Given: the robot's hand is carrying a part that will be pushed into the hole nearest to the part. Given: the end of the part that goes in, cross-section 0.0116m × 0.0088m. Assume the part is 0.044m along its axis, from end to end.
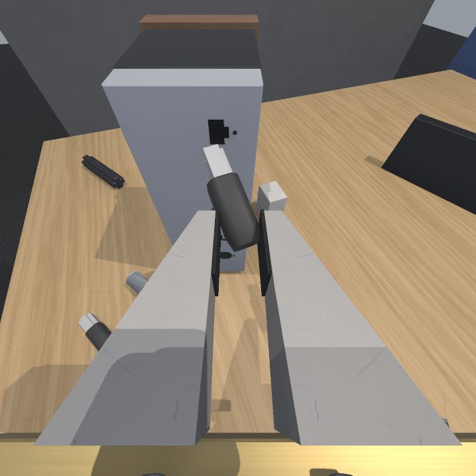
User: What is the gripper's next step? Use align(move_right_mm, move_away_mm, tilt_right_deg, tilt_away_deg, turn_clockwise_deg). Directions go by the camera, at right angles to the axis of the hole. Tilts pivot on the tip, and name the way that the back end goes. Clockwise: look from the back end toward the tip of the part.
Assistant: align(1.8, -2.7, -24, -18, 0)

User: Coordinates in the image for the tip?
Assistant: (210, 154)

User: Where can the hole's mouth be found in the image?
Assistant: (216, 132)

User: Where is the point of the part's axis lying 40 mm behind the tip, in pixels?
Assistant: (243, 235)

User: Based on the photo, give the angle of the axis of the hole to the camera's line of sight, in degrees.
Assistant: 30°

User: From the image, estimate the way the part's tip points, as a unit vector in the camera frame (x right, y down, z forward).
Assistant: [-0.35, -0.91, 0.20]

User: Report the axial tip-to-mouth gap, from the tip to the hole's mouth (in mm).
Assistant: 13.3 mm

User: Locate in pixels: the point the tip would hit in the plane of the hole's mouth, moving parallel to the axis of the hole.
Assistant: (212, 137)

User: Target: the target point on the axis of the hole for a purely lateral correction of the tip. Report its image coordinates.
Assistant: (215, 149)
